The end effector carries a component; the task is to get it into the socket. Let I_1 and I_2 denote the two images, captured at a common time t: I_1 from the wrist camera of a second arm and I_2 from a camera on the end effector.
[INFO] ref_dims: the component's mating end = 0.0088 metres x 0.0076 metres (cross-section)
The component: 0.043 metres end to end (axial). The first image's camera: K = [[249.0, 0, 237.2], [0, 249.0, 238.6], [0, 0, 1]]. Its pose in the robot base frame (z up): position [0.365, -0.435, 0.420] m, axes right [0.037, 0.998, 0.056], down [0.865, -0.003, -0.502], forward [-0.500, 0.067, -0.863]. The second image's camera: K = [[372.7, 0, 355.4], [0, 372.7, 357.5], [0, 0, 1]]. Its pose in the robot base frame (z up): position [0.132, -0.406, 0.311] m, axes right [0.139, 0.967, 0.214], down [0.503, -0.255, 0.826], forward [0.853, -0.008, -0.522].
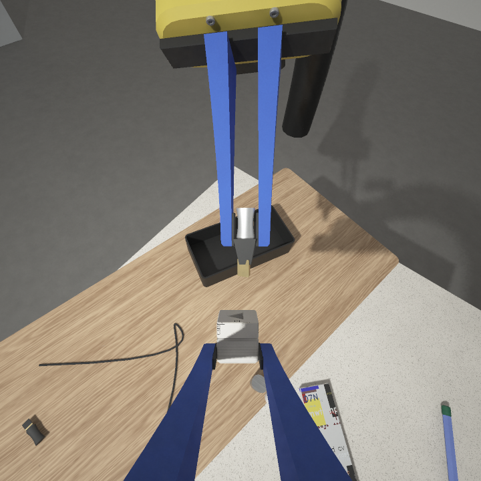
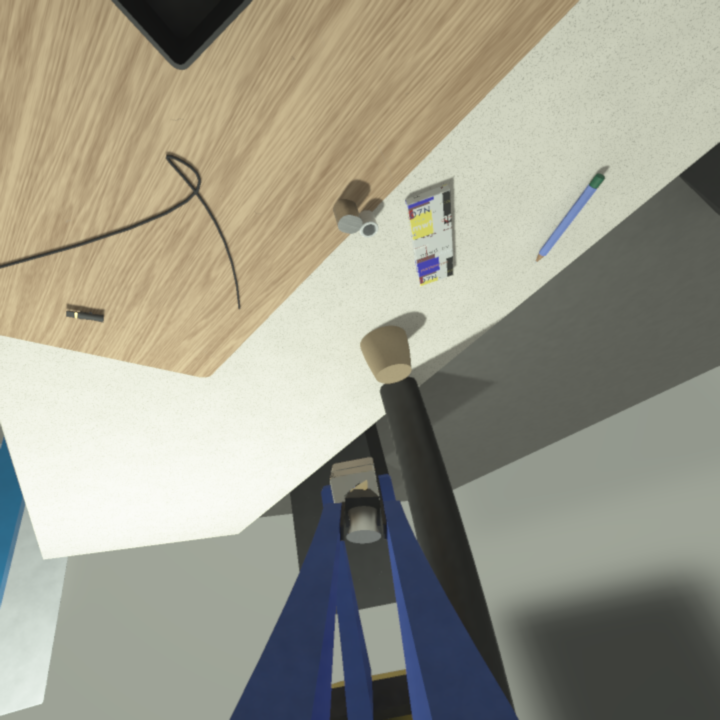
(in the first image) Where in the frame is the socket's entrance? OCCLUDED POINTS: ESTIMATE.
(237, 315)
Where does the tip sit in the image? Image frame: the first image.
(245, 276)
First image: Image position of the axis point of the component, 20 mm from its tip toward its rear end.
(245, 244)
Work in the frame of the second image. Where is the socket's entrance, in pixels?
(355, 494)
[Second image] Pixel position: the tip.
(361, 489)
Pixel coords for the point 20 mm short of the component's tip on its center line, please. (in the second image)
(362, 508)
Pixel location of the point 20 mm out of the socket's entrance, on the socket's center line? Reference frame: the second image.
(355, 511)
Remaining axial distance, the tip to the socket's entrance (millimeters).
21.7 mm
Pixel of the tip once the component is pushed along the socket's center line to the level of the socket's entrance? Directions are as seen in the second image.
(361, 472)
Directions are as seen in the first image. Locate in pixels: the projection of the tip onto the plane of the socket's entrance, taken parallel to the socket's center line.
(245, 309)
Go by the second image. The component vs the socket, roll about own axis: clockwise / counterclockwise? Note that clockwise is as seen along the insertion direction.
clockwise
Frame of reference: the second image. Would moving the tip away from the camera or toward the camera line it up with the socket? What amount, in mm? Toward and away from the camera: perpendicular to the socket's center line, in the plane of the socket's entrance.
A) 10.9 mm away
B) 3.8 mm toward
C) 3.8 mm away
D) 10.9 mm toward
A
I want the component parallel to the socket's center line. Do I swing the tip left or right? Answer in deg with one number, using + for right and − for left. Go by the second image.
0
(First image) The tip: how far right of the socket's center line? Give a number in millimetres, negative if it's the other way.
+4.8
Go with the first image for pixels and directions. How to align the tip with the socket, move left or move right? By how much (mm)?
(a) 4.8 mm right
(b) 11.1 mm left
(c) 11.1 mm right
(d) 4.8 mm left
d
